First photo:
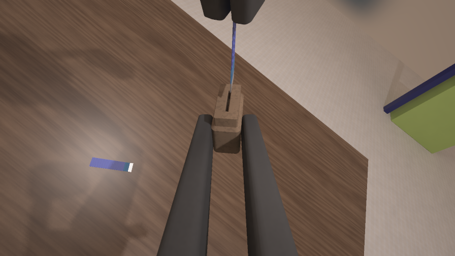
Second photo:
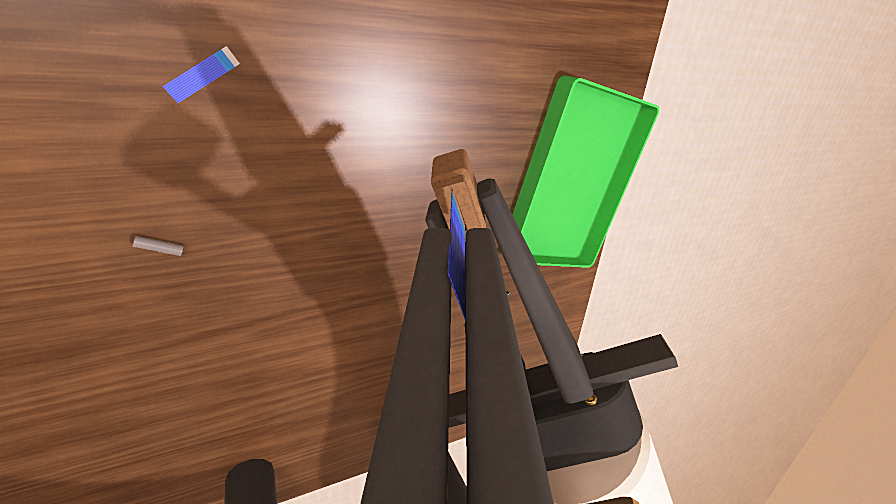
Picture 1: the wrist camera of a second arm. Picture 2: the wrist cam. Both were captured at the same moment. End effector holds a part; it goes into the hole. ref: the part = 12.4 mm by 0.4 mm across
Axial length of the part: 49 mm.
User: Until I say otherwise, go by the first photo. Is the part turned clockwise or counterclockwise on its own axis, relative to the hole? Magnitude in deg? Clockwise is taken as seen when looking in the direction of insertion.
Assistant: 0°

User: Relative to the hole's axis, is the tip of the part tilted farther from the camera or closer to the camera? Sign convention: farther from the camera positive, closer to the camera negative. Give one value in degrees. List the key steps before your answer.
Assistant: If it were straight, the part would be seen about 51° from end-on
It's seen about 59° from end-on
Its tail end leans 59 - 51 = 8° farther from the camera, so its tip points closer to the camera
Final answer: -8

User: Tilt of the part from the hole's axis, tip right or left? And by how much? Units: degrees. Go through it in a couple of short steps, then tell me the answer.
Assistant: Tip at [231, 84]
20 mm back along its center line: [234, 36]
If it were straight, that would be at [232, 39]
The difference has a component of 2.2 px right
At about 2.78 px/mm, that's 2.2 / 2.78 = 0.8 mm
Its tail end leans asin(0.8 / 20) = 2° that way, so its tip points left
Final answer: Left, 2°

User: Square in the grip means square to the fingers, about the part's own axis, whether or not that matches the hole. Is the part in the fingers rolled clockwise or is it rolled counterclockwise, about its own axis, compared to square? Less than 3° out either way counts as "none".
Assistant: Counterclockwise

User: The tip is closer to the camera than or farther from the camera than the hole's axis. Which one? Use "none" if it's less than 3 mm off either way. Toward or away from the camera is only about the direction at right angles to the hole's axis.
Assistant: Farther

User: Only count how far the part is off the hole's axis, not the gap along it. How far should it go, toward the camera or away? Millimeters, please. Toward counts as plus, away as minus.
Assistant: +4.9 mm

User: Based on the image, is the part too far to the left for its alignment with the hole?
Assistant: No
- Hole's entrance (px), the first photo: [228, 100]
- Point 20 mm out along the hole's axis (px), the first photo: [227, 58]
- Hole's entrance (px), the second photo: [459, 214]
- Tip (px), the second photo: [458, 207]
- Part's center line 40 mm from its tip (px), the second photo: [457, 275]
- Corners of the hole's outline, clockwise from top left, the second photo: [451, 197], [455, 196], [467, 230], [463, 231]
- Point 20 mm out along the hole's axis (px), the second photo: [460, 250]
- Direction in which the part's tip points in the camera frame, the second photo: [0.02, -0.47, 0.88]
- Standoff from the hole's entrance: 4.4 mm
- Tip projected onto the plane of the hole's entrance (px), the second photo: [458, 200]
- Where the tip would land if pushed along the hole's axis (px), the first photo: [231, 92]
